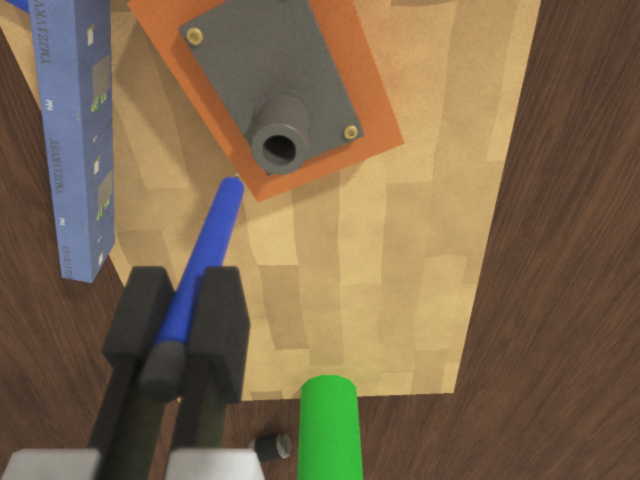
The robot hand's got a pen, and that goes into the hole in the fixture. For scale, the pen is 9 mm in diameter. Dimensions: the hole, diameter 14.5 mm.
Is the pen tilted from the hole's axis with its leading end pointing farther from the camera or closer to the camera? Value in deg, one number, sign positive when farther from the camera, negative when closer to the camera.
+4.9
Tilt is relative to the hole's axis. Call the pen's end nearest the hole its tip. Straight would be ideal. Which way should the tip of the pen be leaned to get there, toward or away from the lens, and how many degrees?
Toward the lens, 4.9°
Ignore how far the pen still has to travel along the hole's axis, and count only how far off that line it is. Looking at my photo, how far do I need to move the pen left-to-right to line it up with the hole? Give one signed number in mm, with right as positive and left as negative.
+14 mm
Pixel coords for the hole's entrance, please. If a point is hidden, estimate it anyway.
(279, 150)
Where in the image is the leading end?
(236, 175)
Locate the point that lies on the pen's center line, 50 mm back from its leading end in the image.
(209, 250)
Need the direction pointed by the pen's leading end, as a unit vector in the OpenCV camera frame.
[-0.01, -0.55, 0.83]
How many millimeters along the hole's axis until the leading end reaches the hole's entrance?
25 mm
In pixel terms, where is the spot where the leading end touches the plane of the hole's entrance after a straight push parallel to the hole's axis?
(245, 145)
